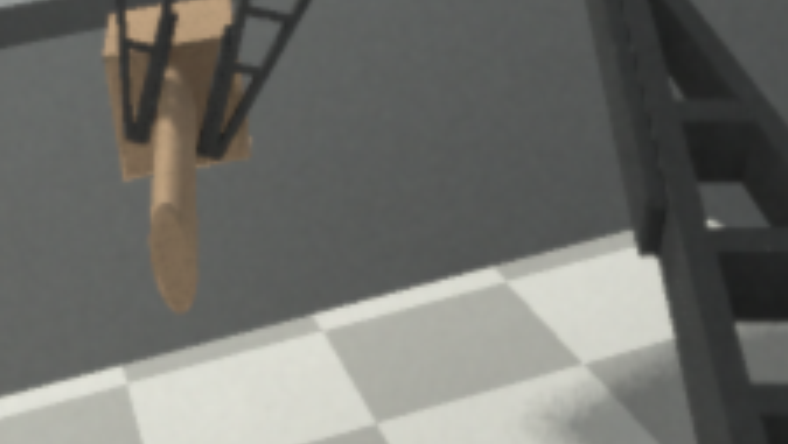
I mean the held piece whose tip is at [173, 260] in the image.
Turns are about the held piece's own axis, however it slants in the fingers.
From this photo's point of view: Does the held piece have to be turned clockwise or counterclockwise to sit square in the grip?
clockwise

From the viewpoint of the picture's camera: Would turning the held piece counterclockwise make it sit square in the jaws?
no

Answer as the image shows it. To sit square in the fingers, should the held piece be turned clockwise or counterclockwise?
clockwise

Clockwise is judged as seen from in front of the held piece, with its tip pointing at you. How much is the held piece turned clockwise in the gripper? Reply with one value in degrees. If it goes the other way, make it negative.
-22.9
